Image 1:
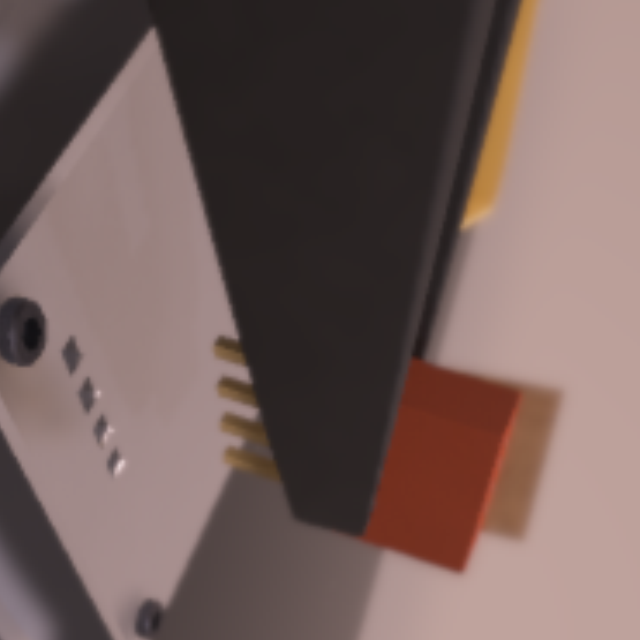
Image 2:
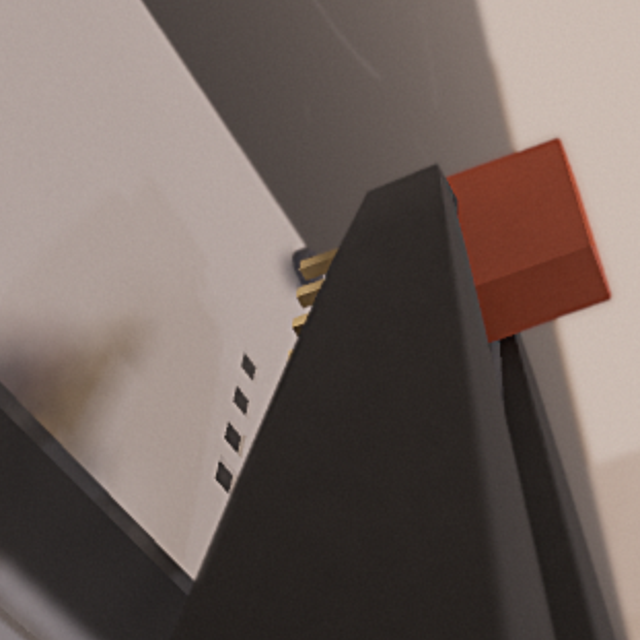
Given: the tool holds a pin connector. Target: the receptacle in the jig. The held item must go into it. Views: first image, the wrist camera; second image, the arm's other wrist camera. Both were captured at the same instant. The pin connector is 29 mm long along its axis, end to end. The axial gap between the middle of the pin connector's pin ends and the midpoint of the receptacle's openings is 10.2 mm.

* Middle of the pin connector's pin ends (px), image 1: (221, 403)
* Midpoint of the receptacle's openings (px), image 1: (96, 411)
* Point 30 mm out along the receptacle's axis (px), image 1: (385, 476)
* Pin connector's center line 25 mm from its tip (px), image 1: (448, 478)
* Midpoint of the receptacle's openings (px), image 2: (239, 418)
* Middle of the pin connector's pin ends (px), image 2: (297, 313)
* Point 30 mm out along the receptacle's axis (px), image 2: (516, 319)
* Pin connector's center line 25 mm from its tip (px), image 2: (541, 227)
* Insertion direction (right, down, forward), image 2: [-0.92, 0.34, 0.19]
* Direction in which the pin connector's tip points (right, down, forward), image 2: [-0.94, 0.33, 0.09]
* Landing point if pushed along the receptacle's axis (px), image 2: (206, 347)
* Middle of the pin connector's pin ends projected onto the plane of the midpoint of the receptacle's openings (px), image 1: (132, 384)

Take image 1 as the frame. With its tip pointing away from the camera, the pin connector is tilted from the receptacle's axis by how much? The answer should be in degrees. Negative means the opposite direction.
-1

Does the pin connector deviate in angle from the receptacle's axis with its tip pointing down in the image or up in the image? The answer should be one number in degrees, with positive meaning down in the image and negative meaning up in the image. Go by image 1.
-6

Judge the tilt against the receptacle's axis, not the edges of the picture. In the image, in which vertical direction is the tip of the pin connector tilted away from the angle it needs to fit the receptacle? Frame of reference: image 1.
Up

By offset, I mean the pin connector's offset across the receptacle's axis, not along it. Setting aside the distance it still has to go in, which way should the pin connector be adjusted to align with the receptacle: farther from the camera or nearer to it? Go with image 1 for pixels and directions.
Nearer

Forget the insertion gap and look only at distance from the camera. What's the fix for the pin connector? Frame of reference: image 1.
Move it toward the camera.

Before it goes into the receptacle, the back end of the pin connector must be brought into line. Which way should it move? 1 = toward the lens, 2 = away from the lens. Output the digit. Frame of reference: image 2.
1
